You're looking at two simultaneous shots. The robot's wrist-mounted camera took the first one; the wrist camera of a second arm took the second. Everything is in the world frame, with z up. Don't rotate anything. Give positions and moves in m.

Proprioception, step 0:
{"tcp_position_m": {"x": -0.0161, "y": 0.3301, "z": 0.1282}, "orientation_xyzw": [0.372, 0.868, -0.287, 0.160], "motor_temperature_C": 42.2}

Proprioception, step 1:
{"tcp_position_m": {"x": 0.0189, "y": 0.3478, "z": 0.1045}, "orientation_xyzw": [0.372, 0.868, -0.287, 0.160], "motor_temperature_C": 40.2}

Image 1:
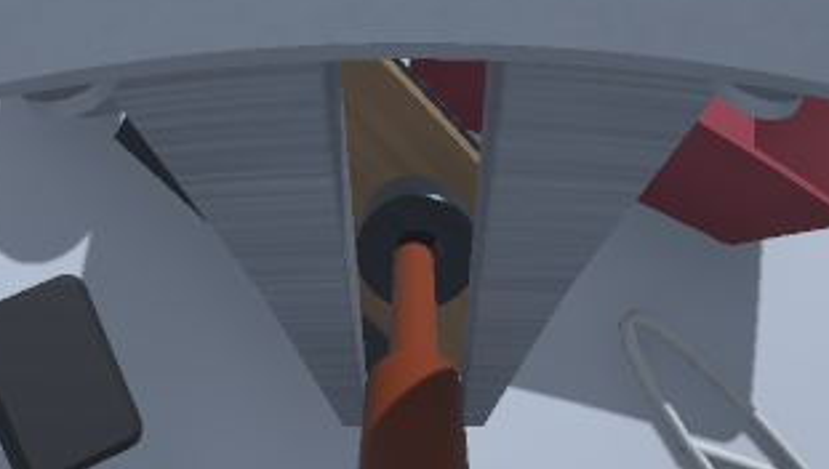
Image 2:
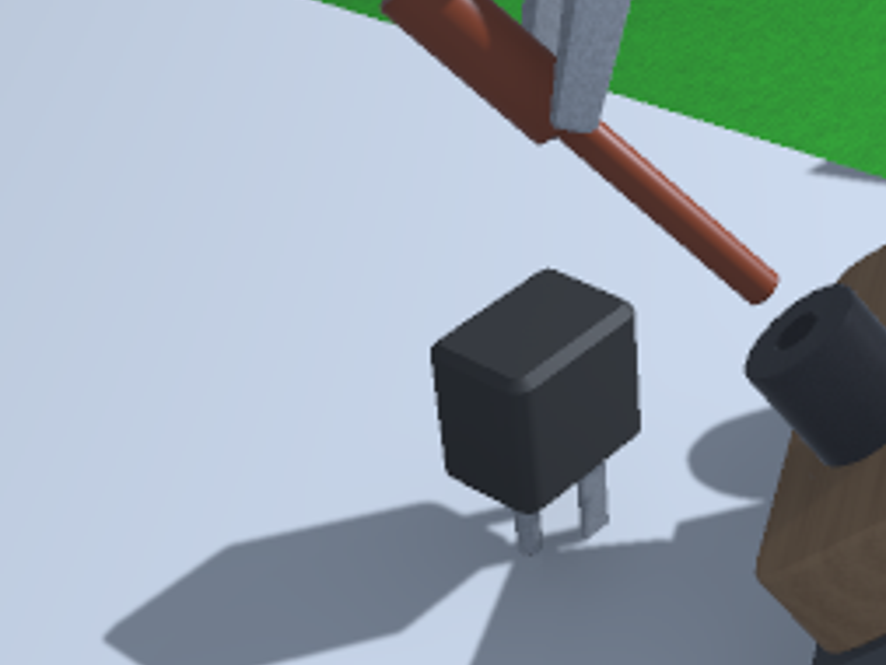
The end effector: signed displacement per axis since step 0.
{"x": 0.0350, "y": 0.0177, "z": -0.0237}

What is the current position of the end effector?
{"x": 0.0189, "y": 0.3478, "z": 0.1045}
